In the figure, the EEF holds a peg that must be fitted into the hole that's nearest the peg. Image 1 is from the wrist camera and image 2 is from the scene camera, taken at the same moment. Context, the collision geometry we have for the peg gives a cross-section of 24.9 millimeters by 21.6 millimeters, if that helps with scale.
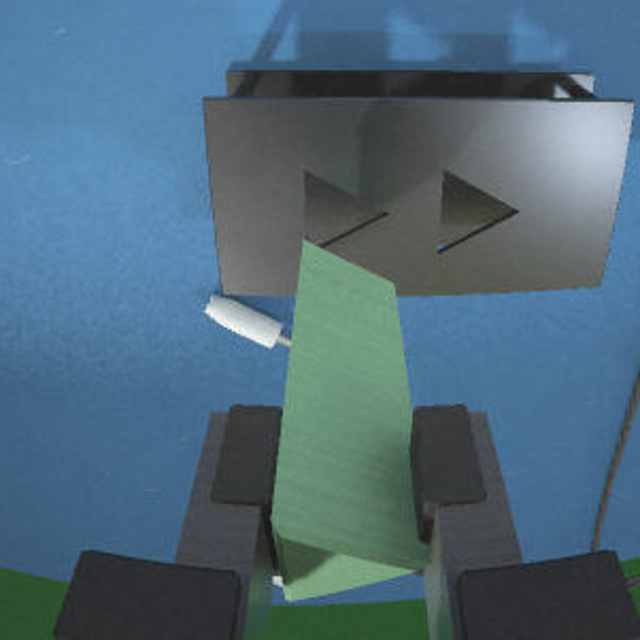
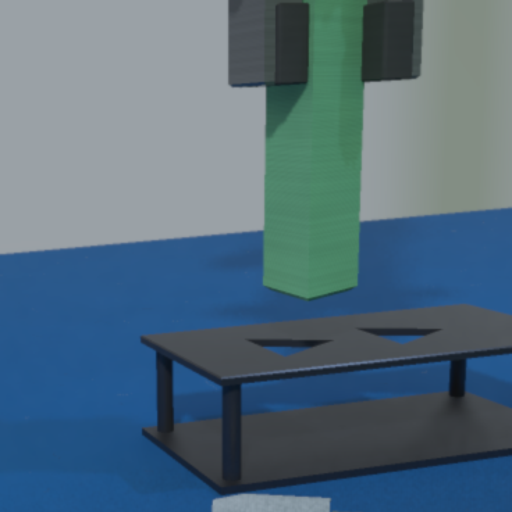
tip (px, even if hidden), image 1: [335, 281]
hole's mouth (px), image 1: [333, 214]
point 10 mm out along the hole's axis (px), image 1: [332, 232]
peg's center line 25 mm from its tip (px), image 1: [333, 346]
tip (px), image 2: [309, 294]
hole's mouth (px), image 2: [287, 345]
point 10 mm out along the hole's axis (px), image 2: [287, 309]
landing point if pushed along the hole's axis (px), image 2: [308, 352]
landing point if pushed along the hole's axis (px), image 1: [336, 248]
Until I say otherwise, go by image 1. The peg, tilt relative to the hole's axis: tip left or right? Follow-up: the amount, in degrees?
0.5 degrees left
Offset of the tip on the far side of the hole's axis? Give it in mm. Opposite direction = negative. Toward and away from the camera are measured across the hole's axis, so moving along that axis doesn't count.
10.4
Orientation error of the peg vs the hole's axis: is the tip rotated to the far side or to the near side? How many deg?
0.3 degrees to the far side
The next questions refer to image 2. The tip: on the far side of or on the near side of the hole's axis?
near side
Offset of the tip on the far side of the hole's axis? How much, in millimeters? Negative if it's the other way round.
-8.8
